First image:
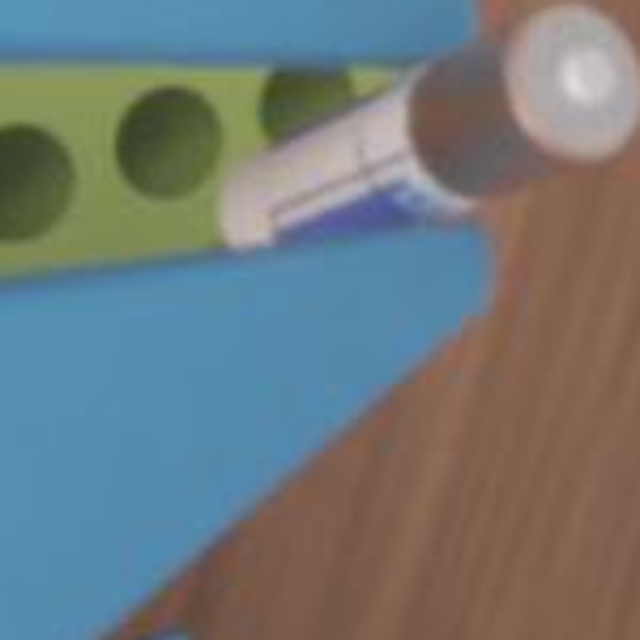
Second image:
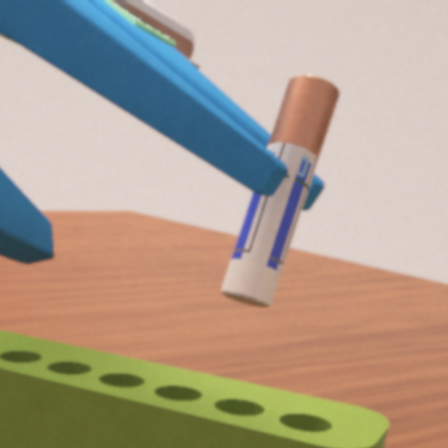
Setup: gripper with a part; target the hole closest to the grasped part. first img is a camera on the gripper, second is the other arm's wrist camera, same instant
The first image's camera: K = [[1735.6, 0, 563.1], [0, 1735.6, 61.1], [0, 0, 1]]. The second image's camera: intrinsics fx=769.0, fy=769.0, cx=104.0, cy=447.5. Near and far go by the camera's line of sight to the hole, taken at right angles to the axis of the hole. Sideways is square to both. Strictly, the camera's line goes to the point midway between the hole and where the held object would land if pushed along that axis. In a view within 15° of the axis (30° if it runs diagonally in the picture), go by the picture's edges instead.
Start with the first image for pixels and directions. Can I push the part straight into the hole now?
No. Swing the part's back end 19.9° toward the bottom of the picture and 9.5° further from the camera, pivoting on its tip. Shift the part 0.0020 m toward the top of the picture. Then slide it straight in.
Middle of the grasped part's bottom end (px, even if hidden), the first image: (275,210)
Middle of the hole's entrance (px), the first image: (169,142)
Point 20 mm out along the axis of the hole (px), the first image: (267,181)
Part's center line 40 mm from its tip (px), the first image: (546,94)
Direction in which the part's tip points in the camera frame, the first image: [-0.57, 0.26, 0.78]
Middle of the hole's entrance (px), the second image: (239,407)
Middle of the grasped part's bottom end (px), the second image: (244,300)
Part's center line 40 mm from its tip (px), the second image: (308,106)
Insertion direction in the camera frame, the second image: [-0.05, 0.92, 0.39]
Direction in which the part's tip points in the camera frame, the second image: [-0.30, 0.95, 0.10]
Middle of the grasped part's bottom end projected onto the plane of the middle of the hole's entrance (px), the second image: (231,407)
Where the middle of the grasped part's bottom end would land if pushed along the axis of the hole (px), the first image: (160,162)
